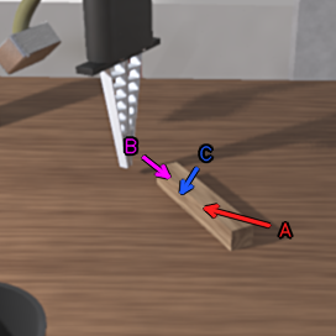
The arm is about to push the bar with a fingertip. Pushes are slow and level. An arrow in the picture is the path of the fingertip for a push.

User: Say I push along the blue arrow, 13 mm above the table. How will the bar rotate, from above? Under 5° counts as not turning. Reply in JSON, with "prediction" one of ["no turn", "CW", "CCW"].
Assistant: {"prediction": "CCW"}
